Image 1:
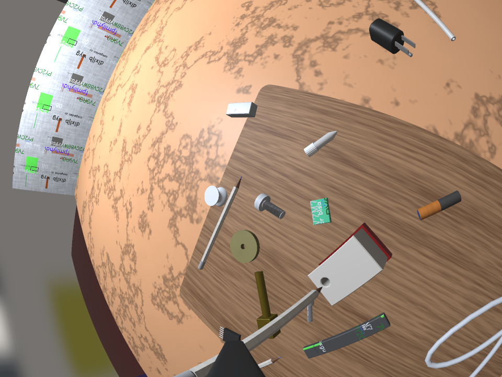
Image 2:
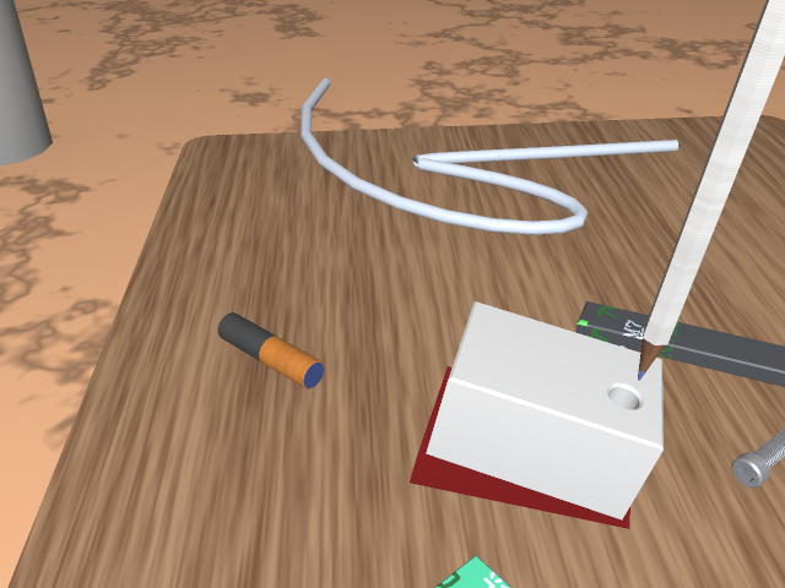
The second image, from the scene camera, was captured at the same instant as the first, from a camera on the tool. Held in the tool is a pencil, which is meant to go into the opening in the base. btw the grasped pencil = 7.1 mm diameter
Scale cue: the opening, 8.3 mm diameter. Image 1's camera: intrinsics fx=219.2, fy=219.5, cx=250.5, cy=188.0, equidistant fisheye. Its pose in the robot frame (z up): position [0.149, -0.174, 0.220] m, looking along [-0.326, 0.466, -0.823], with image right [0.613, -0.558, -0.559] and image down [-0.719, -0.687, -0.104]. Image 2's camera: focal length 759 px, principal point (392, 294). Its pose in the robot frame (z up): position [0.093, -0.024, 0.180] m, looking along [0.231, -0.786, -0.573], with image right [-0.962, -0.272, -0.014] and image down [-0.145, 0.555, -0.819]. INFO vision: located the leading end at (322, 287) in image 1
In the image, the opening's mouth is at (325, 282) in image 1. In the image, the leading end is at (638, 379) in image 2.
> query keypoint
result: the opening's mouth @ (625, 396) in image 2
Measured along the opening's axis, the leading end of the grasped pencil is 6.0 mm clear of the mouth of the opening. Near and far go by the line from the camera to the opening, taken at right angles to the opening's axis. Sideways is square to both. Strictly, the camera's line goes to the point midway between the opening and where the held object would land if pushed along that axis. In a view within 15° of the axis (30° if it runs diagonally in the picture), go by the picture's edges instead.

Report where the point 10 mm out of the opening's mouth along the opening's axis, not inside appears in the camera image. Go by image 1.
(320, 287)
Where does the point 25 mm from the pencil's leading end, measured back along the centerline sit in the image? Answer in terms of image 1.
(309, 298)
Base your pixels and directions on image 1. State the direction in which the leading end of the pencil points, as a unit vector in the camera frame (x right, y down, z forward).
[0.63, 0.05, 0.77]
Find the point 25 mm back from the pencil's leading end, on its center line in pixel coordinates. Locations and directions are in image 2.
(667, 306)
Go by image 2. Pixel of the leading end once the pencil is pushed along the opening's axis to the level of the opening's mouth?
(630, 395)
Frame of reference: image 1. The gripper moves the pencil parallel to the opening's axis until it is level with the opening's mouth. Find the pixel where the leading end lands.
(325, 284)
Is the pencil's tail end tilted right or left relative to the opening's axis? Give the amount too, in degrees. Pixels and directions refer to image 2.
4° left
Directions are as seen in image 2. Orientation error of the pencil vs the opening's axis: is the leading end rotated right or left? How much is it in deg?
4° right
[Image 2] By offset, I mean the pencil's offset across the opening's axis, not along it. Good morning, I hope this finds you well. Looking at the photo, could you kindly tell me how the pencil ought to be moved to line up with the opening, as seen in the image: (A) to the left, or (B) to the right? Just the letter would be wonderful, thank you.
A
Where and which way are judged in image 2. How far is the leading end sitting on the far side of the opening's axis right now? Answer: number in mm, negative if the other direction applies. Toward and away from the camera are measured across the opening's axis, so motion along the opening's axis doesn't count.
1.5
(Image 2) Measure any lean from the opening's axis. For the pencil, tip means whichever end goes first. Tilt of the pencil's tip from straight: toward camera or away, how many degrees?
Away, 3°
